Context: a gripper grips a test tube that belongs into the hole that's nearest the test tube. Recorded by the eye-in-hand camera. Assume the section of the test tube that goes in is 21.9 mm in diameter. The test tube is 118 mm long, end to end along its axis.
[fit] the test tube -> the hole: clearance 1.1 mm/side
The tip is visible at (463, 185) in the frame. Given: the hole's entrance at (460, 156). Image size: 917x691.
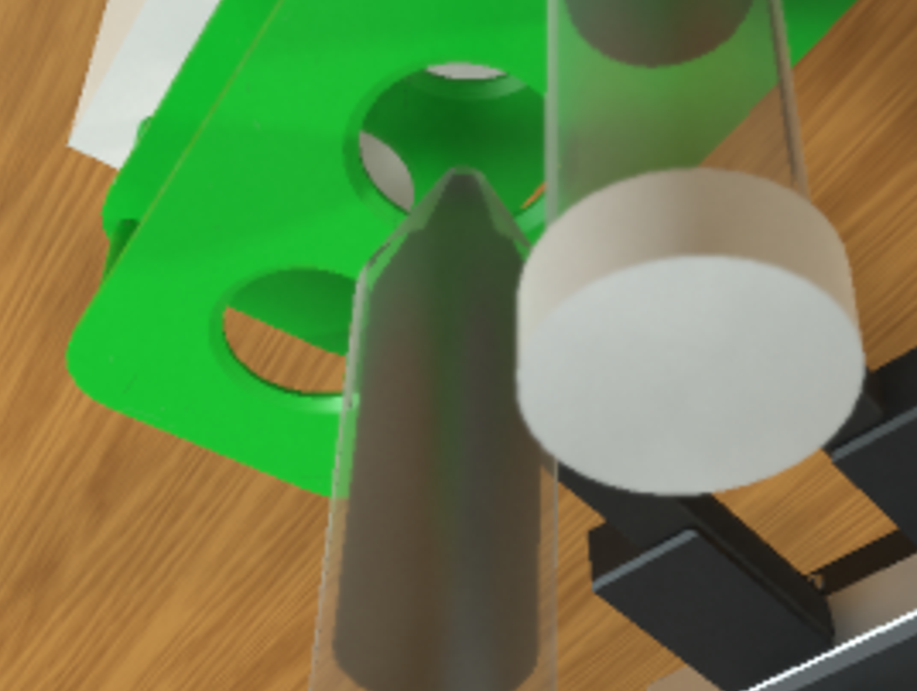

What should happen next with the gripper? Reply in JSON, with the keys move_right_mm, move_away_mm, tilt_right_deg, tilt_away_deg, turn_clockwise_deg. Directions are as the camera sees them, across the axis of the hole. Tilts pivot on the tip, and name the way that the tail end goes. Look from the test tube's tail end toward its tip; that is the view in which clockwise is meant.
{"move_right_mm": -0.5, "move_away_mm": 0.2, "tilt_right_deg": 0, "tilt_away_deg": 1, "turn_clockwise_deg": 0}

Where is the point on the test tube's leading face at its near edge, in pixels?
(464, 166)

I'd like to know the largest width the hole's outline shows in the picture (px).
205 px

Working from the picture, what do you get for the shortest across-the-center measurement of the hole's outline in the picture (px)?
164 px

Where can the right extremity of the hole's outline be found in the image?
(563, 161)

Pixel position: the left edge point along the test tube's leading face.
(439, 184)

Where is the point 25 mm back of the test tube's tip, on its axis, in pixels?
(454, 338)

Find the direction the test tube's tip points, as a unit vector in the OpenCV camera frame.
[0.06, -0.79, 0.61]

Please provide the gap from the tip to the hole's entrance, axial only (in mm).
5.4 mm

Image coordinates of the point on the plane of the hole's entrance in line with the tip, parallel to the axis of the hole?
(465, 155)

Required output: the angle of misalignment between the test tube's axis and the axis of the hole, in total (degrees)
1°
